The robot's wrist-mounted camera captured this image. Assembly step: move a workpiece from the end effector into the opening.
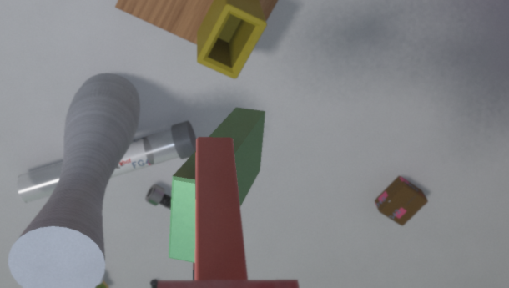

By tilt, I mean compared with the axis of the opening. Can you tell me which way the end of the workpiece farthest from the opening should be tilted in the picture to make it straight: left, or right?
Right
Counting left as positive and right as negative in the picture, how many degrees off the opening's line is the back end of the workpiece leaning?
15°
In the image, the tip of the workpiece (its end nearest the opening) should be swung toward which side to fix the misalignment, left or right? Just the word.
left
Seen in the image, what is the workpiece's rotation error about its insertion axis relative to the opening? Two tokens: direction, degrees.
anticlockwise 25
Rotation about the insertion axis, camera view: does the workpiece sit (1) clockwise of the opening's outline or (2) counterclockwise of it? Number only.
2
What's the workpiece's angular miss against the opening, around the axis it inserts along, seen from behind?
25 degrees counterclockwise
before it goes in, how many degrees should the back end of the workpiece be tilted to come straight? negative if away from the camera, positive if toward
-15°
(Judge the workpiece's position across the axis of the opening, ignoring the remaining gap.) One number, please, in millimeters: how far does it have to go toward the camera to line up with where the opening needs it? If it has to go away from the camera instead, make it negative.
+0.8 mm
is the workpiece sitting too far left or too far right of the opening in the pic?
too far right
